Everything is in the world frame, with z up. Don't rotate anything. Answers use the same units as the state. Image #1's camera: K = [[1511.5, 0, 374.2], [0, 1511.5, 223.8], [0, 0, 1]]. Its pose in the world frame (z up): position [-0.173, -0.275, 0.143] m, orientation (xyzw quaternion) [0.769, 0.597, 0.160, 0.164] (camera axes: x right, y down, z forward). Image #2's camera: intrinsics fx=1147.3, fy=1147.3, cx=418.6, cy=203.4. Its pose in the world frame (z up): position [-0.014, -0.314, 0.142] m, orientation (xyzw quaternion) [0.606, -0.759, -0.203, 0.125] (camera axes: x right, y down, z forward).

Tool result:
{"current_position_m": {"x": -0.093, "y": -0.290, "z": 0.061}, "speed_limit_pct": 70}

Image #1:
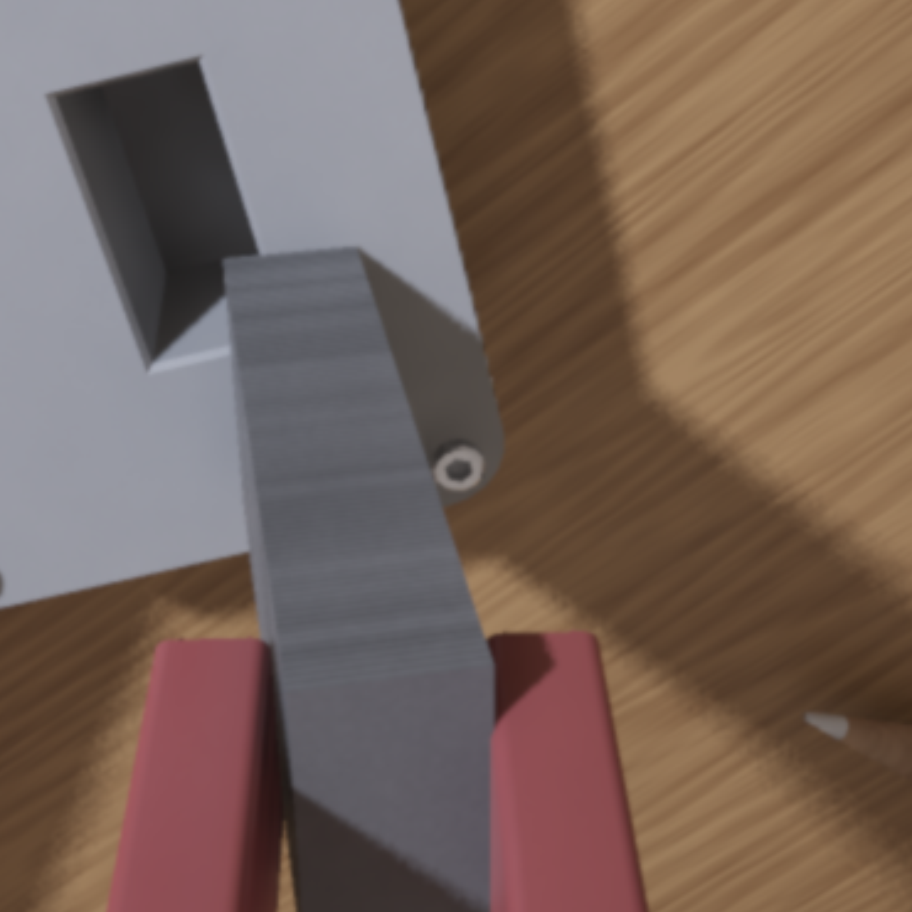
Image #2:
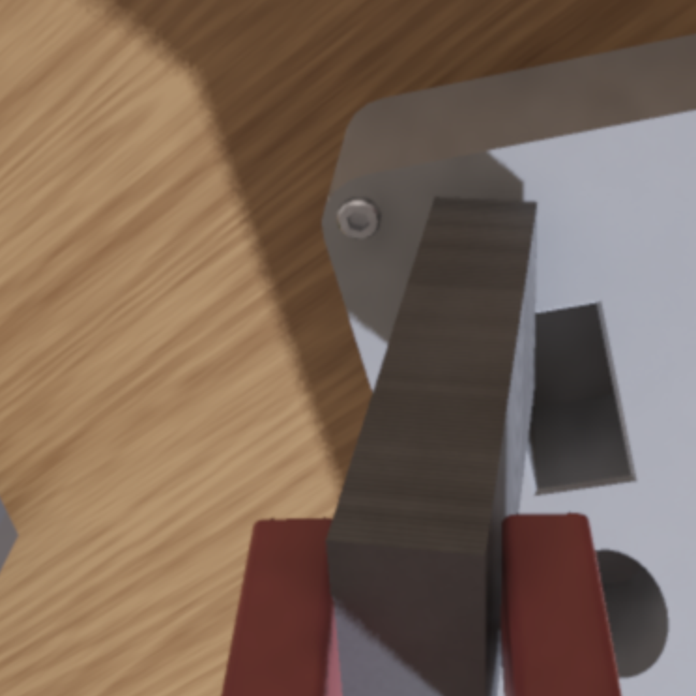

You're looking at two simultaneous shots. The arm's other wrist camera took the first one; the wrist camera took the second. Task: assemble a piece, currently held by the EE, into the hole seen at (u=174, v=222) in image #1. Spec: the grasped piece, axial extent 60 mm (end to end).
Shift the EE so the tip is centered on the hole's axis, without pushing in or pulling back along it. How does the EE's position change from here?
{"x": -0.020, "y": -0.007, "z": 0.000}
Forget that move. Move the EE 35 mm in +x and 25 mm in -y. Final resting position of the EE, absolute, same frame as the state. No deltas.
{"x": -0.058, "y": -0.315, "z": 0.061}
